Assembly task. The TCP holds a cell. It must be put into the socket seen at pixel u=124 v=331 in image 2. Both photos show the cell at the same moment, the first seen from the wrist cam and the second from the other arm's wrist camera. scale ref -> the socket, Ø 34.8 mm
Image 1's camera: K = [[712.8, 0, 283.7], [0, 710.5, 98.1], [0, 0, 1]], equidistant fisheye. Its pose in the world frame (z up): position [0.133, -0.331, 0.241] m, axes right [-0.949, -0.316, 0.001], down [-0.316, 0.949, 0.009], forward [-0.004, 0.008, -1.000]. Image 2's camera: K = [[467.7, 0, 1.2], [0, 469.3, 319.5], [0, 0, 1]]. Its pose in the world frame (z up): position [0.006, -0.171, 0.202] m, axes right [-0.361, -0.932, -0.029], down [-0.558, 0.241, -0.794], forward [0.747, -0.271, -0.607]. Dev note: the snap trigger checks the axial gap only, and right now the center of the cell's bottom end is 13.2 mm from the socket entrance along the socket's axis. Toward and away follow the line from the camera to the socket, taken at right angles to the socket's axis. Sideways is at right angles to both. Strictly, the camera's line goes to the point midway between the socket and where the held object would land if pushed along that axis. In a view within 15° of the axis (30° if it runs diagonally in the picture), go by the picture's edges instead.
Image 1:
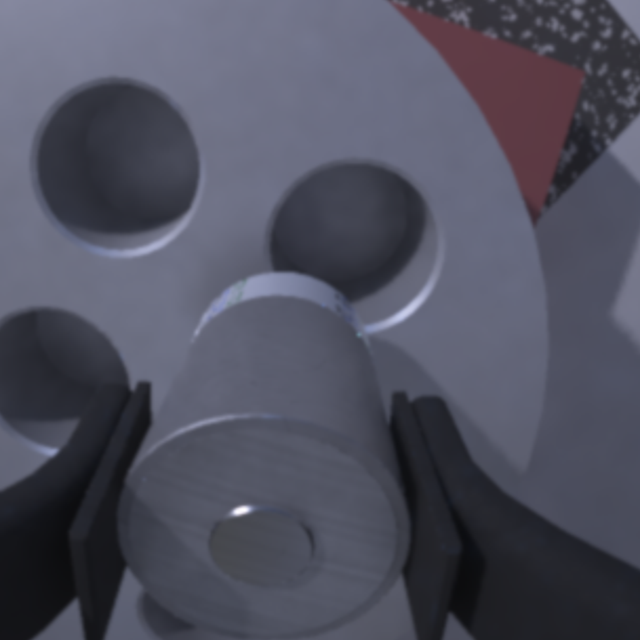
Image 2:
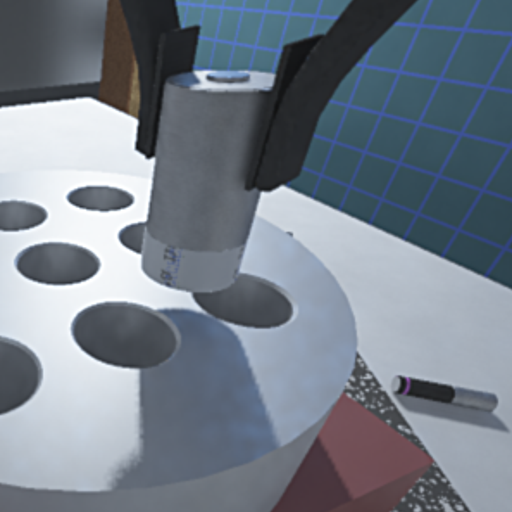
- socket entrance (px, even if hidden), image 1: (275, 459)
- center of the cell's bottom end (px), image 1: (281, 354)
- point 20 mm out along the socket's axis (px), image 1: (274, 508)
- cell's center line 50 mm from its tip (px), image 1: (267, 493)
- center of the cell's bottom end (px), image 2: (187, 268)
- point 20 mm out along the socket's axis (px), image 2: (132, 282)
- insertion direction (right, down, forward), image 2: [0.03, 0.79, 0.61]
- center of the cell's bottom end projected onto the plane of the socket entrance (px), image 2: (179, 299)
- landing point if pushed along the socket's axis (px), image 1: (281, 332)

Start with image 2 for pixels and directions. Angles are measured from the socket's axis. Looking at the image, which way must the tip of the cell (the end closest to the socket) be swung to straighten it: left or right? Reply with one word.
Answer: left

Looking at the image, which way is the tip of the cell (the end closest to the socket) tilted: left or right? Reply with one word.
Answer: right

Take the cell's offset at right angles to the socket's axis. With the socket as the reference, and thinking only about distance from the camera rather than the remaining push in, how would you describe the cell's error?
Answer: Further from the camera than the target

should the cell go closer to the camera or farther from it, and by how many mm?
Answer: closer to the camera, 26.2 mm

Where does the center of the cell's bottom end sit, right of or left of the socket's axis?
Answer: right

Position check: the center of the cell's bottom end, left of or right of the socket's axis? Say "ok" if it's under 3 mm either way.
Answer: right
